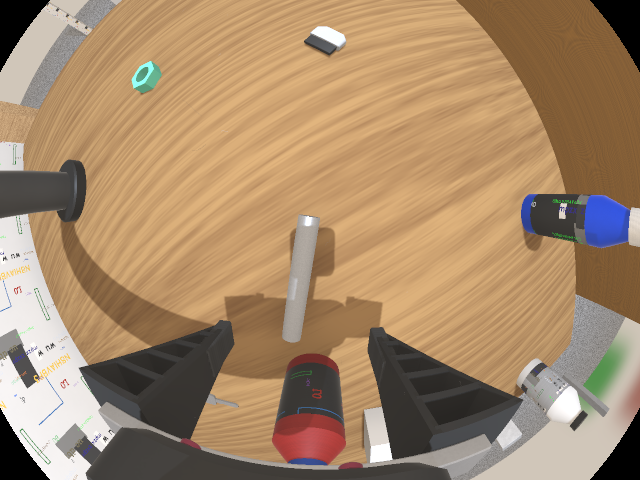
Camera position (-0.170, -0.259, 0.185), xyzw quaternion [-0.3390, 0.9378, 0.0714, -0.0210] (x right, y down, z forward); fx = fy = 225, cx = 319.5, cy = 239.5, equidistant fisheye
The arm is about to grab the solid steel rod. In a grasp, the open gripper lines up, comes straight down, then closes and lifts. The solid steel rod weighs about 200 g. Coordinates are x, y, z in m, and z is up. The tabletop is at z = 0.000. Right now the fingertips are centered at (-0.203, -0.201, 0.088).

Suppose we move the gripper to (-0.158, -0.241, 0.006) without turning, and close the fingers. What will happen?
It's held firmly, and lifts cleanly.
